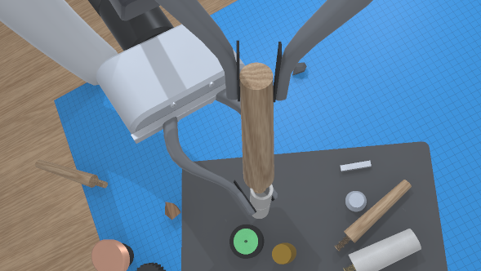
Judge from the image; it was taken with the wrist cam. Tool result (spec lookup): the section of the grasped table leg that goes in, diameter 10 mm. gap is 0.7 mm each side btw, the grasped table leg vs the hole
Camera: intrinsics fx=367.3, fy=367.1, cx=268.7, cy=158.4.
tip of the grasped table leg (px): (259, 187)
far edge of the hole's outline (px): (262, 181)
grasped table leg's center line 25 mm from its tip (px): (258, 173)
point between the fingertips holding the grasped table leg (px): (256, 96)
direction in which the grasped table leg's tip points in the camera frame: [-0.02, 0.41, 0.91]
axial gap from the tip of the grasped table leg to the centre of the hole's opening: 5.6 mm
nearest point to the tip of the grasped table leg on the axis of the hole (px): (262, 186)
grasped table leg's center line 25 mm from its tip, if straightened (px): (260, 173)
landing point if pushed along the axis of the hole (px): (258, 189)
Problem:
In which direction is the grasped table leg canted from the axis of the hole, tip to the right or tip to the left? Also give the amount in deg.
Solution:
3° right
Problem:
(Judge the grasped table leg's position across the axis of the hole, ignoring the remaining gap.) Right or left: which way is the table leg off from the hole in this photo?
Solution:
It's off to the left.
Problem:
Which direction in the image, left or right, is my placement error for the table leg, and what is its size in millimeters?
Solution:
Left, 2.1 mm
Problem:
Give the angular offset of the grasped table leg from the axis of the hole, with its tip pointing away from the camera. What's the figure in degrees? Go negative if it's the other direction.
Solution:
0
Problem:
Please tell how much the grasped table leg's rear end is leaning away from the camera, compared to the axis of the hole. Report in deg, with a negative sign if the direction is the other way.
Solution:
0
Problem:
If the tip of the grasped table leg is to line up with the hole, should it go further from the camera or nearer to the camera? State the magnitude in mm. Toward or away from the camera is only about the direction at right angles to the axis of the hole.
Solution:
1.0 mm further
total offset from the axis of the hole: 2.3 mm
